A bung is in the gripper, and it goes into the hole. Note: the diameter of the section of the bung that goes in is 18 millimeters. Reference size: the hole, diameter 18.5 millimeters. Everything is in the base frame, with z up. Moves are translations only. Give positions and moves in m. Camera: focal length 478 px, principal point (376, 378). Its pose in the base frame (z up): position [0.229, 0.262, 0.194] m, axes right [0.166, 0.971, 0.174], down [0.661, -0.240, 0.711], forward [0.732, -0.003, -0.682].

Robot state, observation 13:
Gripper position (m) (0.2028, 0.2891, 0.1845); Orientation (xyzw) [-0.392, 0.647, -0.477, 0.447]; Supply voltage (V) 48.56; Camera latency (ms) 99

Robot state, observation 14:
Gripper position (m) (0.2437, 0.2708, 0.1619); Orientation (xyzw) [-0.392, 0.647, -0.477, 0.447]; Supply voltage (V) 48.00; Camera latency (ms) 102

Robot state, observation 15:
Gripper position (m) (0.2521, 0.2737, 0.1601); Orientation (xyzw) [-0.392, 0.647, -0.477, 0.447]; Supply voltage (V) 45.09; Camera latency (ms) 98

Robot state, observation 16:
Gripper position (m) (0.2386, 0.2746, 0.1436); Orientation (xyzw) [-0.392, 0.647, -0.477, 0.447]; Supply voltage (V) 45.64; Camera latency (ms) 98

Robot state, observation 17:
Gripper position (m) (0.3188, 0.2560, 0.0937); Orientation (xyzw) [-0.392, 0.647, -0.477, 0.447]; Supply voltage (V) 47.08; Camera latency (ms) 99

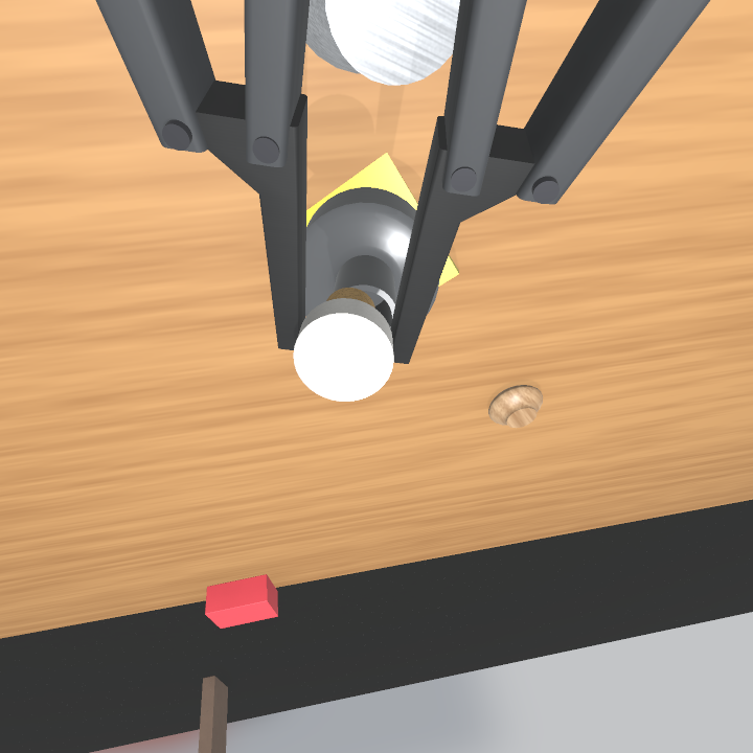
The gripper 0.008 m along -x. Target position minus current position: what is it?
(-0.0080, 0.0000, 0.0000)
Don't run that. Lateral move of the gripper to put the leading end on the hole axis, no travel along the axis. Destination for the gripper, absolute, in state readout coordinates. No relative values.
(0.3238, 0.2589, 0.0956)
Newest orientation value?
[-0.392, 0.647, -0.477, 0.447]
